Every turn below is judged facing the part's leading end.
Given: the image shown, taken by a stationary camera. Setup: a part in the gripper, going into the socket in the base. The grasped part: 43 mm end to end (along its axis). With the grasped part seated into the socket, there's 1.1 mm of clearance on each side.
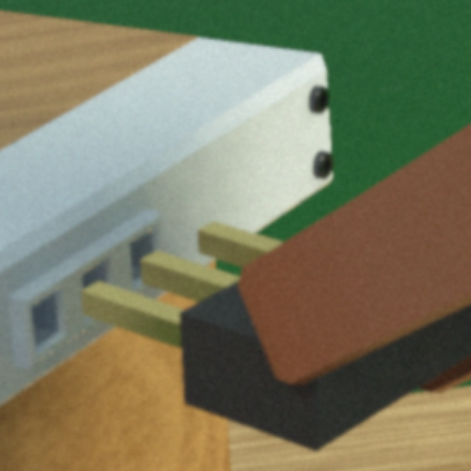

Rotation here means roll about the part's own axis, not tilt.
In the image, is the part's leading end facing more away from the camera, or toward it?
Away

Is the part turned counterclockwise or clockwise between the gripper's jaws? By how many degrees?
27 deg clockwise
